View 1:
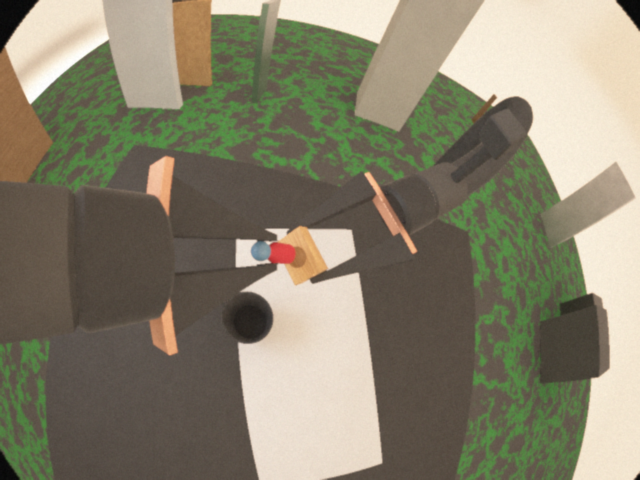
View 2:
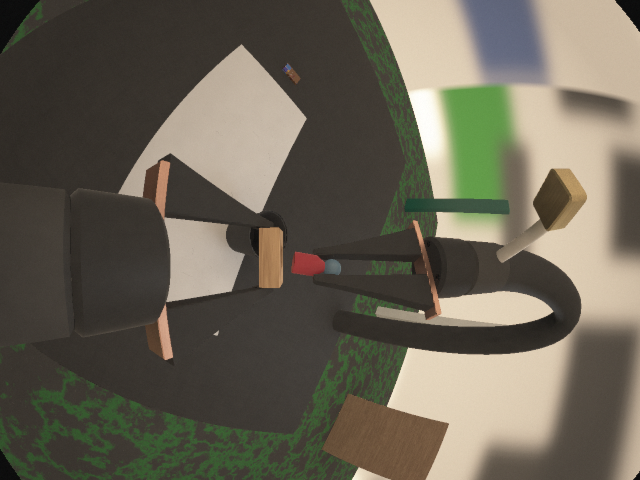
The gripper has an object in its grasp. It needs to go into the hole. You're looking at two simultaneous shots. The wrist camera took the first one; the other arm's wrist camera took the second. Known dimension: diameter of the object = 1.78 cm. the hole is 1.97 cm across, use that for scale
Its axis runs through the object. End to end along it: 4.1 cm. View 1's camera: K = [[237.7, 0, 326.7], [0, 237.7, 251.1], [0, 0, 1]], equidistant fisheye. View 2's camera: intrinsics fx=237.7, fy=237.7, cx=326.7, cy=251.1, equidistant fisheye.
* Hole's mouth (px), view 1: (296, 257)
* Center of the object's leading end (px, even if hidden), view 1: (288, 254)
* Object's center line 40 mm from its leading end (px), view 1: (254, 250)
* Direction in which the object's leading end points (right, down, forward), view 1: [0.51, 0.07, 0.86]
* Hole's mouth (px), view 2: (281, 256)
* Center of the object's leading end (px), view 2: (293, 262)
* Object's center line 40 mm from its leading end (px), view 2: (339, 269)
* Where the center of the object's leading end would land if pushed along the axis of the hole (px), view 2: (281, 262)
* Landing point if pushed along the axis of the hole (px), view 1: (293, 253)

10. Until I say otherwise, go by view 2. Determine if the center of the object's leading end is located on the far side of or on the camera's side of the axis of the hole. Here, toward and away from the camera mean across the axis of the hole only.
Far side

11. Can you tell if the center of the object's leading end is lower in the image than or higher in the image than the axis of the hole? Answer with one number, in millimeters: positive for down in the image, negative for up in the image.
4.5

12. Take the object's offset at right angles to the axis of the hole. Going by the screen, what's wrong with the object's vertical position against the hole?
It's low

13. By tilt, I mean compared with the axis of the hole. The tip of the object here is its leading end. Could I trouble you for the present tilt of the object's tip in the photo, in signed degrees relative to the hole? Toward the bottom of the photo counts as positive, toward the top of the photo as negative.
-10°

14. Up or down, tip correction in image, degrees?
Down 10°

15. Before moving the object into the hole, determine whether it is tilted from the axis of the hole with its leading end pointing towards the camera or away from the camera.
Towards

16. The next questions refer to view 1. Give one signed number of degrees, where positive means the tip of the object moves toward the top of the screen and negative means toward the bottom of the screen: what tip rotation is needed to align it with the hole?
6

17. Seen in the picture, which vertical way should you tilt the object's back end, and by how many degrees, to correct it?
Down, 6°
